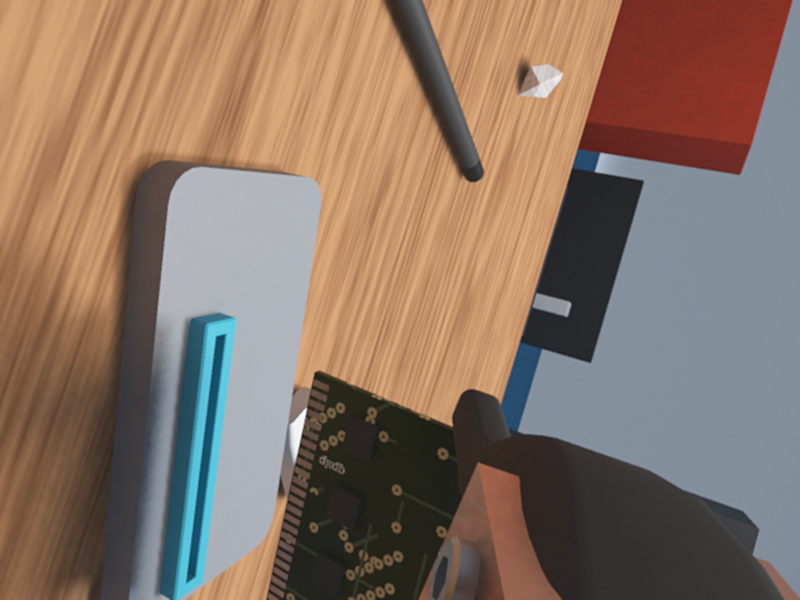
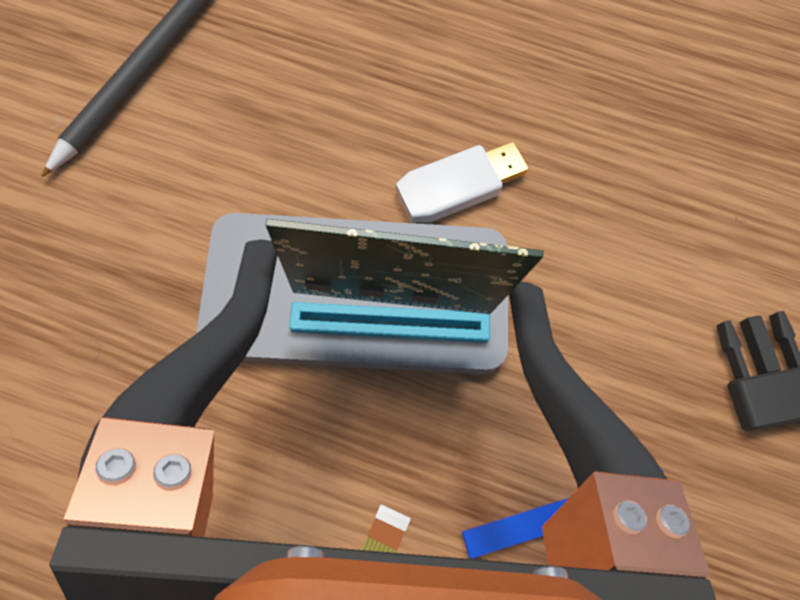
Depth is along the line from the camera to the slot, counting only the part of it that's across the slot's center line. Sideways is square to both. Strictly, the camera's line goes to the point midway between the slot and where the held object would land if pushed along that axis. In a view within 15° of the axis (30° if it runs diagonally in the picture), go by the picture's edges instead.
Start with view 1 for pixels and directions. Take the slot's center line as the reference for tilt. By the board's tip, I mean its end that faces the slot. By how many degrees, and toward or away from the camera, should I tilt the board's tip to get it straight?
2 degrees, toward the camera.

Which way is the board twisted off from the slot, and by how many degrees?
Clockwise, 3°

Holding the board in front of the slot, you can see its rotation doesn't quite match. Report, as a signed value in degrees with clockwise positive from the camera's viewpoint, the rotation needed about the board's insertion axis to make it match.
-3 degrees

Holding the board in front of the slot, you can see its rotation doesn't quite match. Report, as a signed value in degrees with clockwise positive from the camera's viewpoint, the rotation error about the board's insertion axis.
+3 degrees

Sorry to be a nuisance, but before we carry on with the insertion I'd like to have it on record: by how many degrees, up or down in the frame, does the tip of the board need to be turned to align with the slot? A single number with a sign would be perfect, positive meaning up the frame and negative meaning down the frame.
-3°

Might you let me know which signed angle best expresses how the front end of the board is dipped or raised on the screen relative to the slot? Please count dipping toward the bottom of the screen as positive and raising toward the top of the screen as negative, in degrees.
-3°
